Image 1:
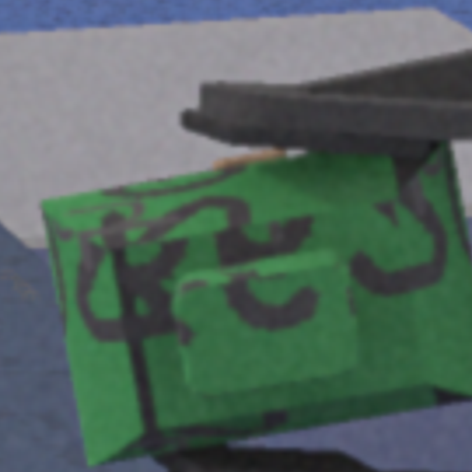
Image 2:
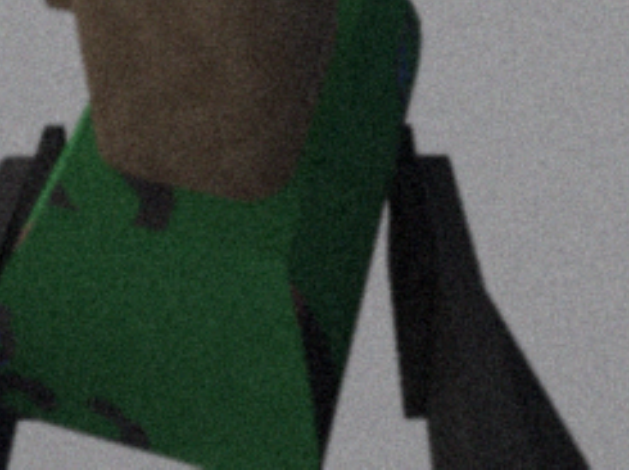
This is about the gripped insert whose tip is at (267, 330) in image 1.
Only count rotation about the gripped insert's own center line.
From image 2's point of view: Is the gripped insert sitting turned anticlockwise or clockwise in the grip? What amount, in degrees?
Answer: clockwise, 15°
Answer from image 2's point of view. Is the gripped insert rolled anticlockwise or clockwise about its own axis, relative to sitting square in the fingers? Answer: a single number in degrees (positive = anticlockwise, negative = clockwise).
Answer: -15
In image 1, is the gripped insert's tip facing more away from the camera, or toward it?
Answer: toward
